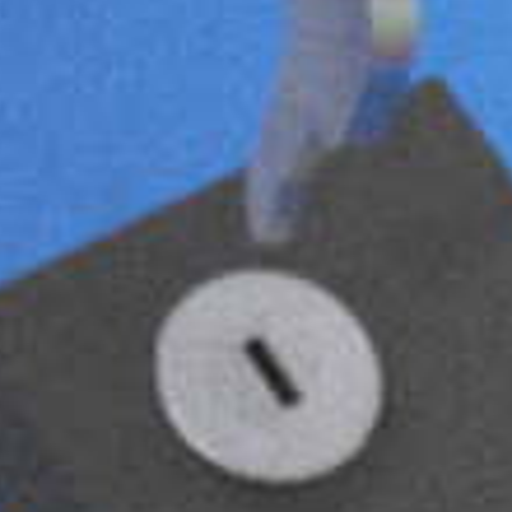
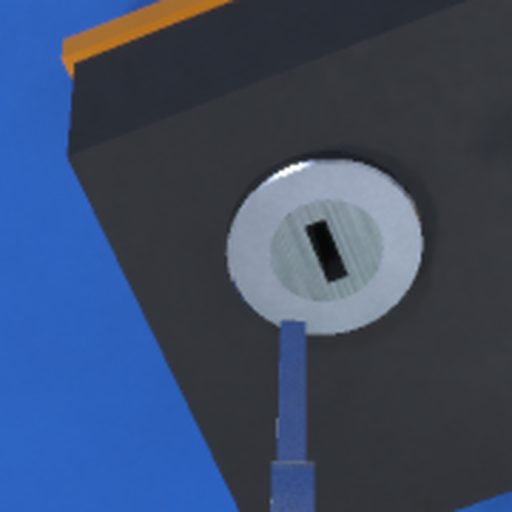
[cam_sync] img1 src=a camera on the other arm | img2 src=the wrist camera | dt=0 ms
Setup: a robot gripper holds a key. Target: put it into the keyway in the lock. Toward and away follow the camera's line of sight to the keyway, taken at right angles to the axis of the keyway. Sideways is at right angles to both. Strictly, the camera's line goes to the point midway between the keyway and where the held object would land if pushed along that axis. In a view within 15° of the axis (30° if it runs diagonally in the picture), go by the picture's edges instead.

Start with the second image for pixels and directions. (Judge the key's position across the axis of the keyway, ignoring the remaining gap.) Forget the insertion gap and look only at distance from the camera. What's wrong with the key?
Too close to the camera.
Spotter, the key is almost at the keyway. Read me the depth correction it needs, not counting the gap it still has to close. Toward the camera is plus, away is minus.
-5.3 mm
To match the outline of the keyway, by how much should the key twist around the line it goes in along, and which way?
Anticlockwise, 22°.
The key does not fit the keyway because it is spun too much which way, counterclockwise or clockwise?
clockwise
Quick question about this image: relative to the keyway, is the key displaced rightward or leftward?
It's displaced leftward.
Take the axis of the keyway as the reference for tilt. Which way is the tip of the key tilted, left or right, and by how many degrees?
Right, 7 degrees
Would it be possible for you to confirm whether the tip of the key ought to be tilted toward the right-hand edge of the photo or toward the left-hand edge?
It ought to be tilted toward the left-hand edge.
